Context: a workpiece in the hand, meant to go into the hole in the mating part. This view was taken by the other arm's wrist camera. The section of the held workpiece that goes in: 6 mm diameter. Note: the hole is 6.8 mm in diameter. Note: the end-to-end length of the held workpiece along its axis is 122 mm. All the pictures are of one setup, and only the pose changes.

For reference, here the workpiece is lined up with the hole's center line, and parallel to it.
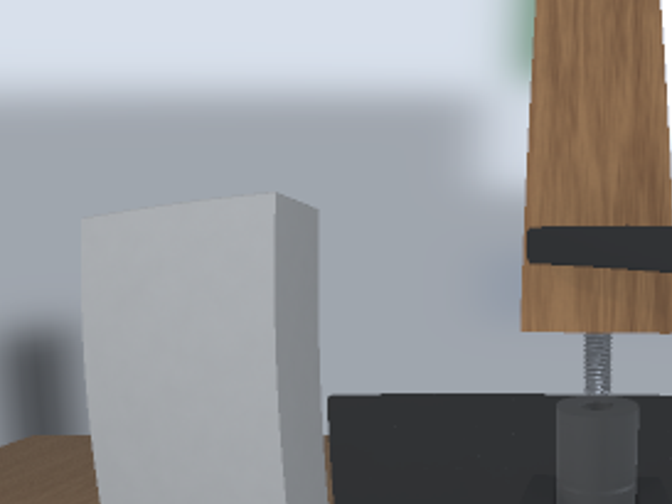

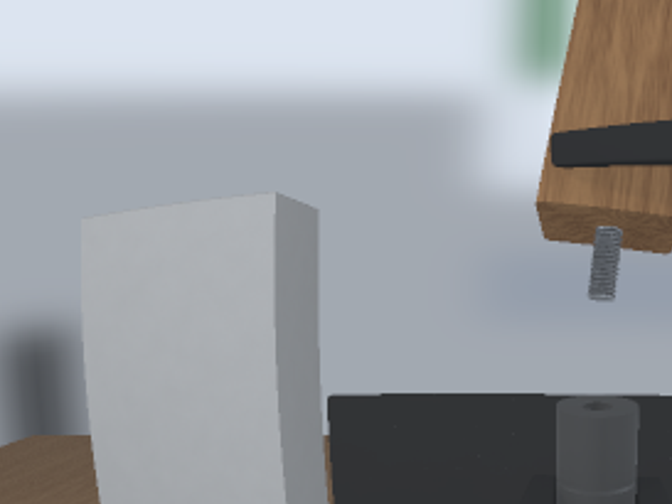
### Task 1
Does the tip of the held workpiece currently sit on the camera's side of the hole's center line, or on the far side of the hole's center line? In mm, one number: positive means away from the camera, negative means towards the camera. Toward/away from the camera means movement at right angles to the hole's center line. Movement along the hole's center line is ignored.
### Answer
1.4
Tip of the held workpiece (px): [601, 299]
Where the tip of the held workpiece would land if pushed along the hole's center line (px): [600, 403]

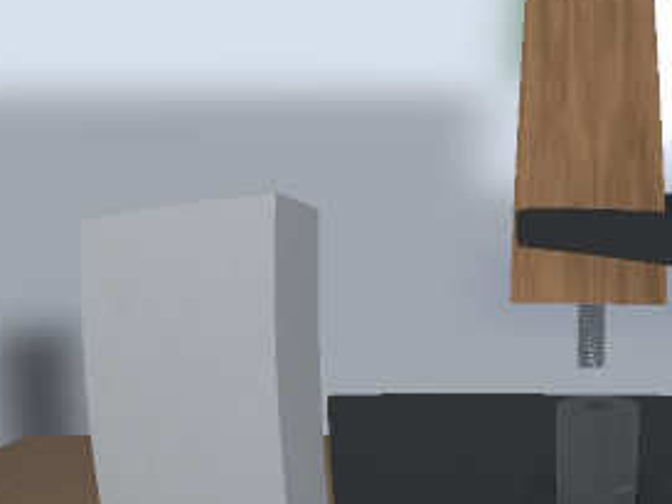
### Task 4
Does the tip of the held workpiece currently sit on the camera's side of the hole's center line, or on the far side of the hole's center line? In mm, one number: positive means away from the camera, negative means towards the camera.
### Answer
-0.2
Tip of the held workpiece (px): [590, 366]
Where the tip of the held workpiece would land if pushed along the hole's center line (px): [590, 405]
